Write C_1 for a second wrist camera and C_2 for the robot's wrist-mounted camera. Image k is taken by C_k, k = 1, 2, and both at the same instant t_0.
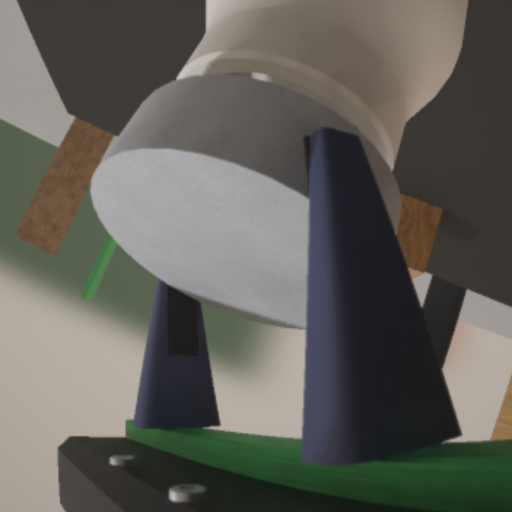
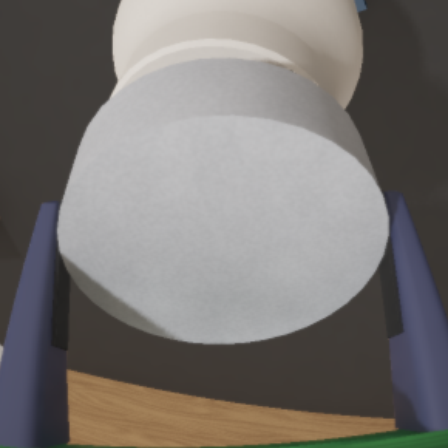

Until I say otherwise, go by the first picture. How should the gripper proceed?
Tilt the held cap's tail end 7° away from the viewer, pivoting on its leading end. Move the held cap 0.5 mm to the left and 1.6 mm away from the viewer. Then slide it straight on.
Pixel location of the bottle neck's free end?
(276, 142)
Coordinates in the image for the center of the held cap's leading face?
(259, 186)
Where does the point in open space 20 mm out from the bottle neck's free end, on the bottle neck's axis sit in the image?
(242, 218)
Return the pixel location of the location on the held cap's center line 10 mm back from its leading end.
(242, 224)
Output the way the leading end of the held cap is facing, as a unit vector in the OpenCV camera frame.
[0.32, -0.73, 0.61]
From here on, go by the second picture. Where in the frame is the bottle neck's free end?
(219, 148)
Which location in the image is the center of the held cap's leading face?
(221, 188)
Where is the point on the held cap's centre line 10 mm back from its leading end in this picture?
(222, 224)
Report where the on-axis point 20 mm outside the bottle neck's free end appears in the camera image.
(208, 215)
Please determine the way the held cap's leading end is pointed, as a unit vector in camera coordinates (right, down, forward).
[-0.08, -0.61, 0.79]
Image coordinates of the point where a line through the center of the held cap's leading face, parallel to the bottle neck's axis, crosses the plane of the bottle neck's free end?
(227, 149)
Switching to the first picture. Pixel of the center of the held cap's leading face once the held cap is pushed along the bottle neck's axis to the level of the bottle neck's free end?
(280, 139)
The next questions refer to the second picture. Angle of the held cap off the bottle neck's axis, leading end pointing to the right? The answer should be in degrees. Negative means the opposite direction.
-7
